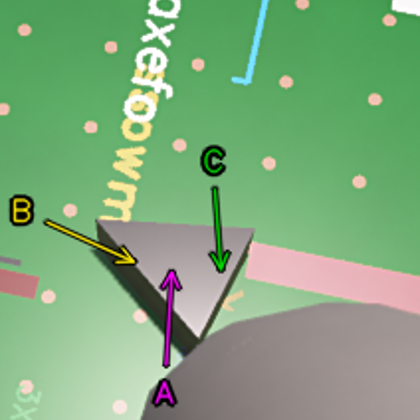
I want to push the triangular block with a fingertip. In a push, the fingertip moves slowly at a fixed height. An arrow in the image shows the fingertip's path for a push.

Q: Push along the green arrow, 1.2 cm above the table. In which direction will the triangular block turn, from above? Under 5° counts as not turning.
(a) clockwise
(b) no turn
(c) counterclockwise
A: a

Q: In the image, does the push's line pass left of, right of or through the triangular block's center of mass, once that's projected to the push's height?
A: Right of it

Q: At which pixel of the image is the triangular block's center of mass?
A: [181, 274]

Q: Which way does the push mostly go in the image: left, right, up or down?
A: down
